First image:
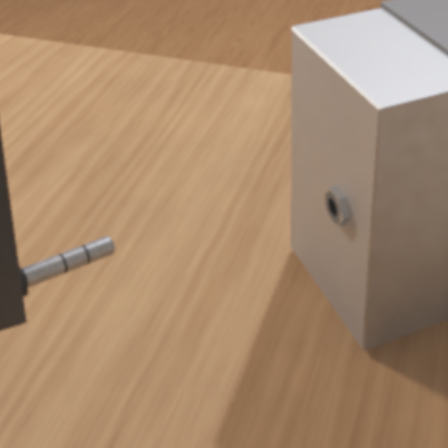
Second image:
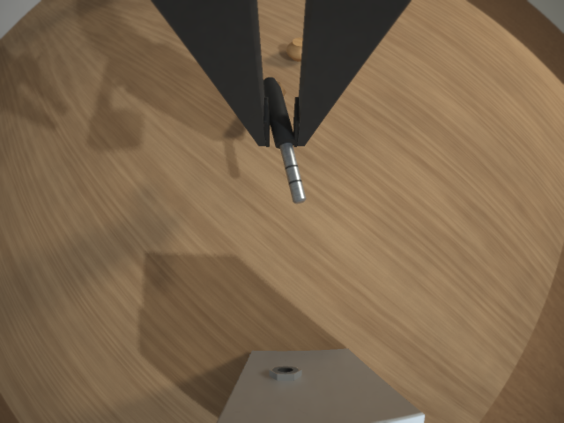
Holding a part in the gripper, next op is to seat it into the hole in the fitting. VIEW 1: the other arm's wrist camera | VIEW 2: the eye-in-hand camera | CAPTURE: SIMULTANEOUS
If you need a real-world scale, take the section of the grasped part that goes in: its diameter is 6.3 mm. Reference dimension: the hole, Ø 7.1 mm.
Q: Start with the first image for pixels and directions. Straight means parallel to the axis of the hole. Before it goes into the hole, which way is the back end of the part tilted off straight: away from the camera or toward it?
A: The back end is tilted 12° toward the camera.
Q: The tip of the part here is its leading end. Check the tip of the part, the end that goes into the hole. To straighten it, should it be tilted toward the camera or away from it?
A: Toward the camera
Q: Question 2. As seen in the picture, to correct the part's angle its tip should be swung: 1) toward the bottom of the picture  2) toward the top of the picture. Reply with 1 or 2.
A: 1
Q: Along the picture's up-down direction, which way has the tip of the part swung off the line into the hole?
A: Upward
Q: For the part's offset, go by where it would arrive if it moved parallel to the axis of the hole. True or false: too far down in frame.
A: False
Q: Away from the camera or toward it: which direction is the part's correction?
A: Toward the camera.
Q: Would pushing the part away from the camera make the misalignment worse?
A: Yes
